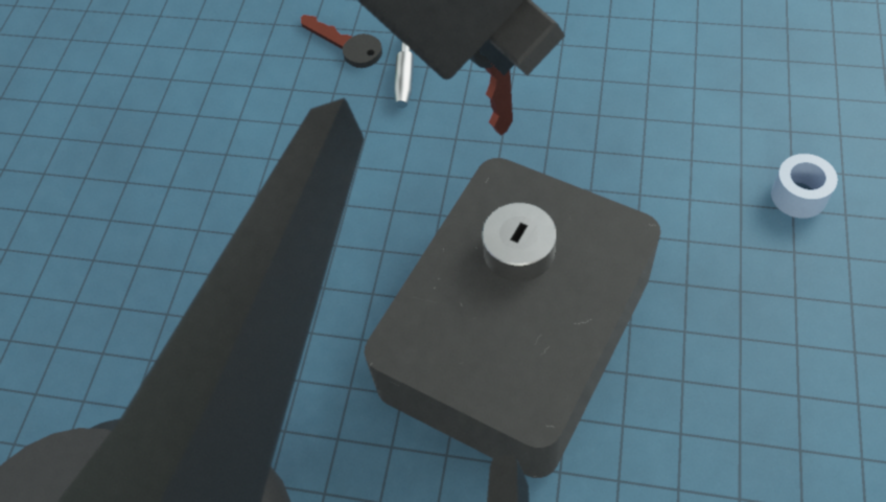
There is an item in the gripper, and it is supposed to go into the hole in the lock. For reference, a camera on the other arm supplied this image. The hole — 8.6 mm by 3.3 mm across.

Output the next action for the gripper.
Tilt the item's rear end 4° nearer to the camera, pivoting on its lower end. Roll it 21° anticlockwise, as seen from its rear end. Shift the item 5.5 mm to the right and 9.0 mm nearer to the camera. Then guide it straight in.
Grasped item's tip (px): x=501, y=131
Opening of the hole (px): x=519, y=232
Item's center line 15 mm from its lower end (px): x=498, y=98
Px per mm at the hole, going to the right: 2.8
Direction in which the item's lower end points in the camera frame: [0.11, 0.57, 0.81]
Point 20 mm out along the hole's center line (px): x=518, y=201
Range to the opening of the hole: 31.9 cm
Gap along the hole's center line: 46.1 mm
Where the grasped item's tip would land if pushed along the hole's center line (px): x=503, y=212
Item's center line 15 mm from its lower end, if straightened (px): x=500, y=100
